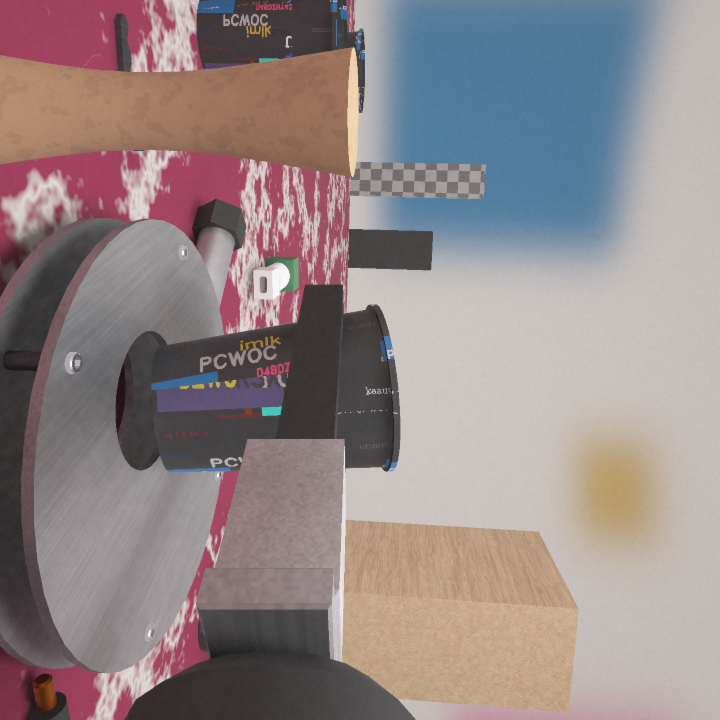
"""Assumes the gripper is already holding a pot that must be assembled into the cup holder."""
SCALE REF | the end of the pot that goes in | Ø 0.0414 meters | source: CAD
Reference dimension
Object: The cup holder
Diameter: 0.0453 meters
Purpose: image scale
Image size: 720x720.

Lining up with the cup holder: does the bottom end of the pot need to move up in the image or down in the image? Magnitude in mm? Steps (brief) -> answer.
Tip at x=166, y=408, cup holder at x=149, y=400
Gap along the axis ≈ 5.2 mm
Pushed straight in, it lands at x=150, y=408
Its miss has a component of 7.9 px down in the image
Scale that way ≈ 3.07 px/mm
Offset = 7.9 / 3.07 = 2.6 mm
Answer: up, 2.6 mm
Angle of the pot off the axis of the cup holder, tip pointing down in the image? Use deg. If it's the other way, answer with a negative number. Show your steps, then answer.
Tip at x=166, y=408
50 mm back along its center line: x=317, y=393
If it were straight, that would be at x=317, y=416
The difference has a component of 23.2 px up in the image
At about 3.03 px/mm, that's 23.2 / 3.03 = 7.7 mm
Its tail end leans asin(7.7 / 50) = 9° that way, so its tip points down in the image
Answer: 9
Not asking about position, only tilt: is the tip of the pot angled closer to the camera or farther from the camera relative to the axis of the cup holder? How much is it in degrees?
closer, 11°
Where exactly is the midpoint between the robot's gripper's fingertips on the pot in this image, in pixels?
x=327, y=377
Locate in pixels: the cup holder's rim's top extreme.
x=154, y=331
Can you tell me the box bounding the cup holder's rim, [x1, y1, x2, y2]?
[115, 331, 175, 470]
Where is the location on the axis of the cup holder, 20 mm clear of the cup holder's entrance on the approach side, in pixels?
x=209, y=403
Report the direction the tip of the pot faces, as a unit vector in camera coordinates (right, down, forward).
[-0.99, 0.09, -0.14]
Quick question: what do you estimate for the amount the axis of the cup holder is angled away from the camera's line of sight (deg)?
66°
